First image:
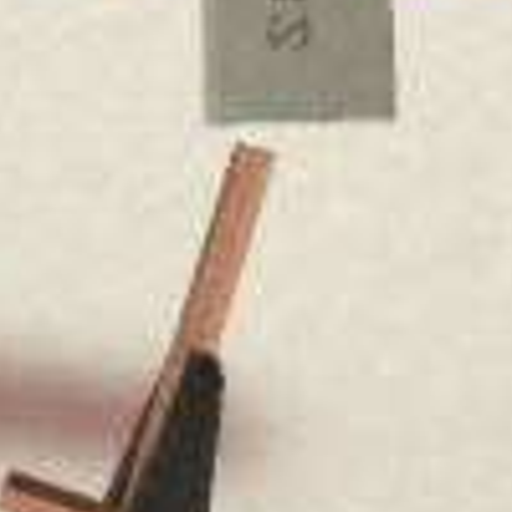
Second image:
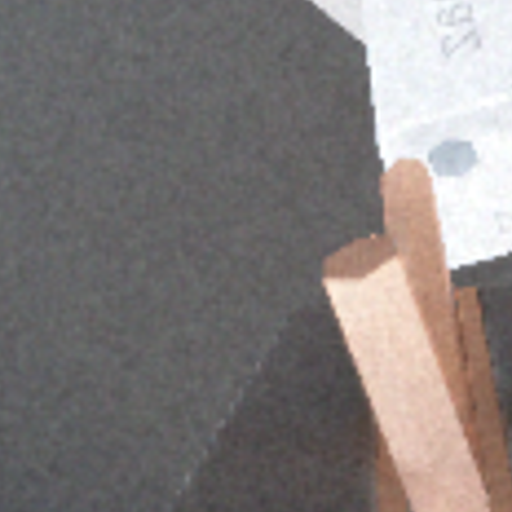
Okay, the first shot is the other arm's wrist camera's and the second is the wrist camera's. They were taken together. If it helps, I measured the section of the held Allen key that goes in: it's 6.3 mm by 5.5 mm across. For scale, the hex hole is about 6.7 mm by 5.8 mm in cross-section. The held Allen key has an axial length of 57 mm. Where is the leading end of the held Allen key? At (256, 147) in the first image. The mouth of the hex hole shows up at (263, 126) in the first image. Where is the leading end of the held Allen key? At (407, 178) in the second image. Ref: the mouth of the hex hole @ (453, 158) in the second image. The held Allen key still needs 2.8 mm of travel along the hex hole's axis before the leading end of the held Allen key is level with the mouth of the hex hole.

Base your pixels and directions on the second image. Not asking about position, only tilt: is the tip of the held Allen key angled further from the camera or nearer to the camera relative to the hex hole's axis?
further

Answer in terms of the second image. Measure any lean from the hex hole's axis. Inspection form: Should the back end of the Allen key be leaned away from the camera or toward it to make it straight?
The back end should be leaned 19° away from the camera.

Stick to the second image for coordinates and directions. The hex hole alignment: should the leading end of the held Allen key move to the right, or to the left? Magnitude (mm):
right, 6 mm

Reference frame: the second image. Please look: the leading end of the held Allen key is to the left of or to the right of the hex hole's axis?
left
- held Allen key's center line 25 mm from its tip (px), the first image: (202, 322)
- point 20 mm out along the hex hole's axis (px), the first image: (267, 276)
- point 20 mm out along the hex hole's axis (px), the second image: (477, 287)
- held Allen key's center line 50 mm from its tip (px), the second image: (440, 445)
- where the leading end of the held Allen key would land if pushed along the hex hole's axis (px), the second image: (405, 162)
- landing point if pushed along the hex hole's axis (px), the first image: (255, 127)

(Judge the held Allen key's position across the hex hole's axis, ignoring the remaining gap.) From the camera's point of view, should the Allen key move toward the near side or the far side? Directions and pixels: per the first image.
Toward the near side.
